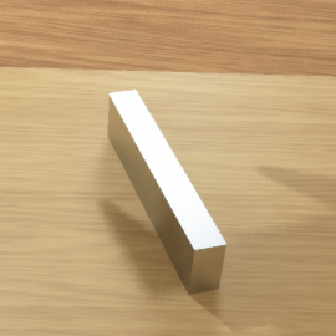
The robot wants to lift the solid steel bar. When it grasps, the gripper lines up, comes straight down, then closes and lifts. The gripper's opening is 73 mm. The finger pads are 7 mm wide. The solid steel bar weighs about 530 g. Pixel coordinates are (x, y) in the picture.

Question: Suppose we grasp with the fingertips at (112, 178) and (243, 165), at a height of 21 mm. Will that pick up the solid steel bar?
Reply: Yes.
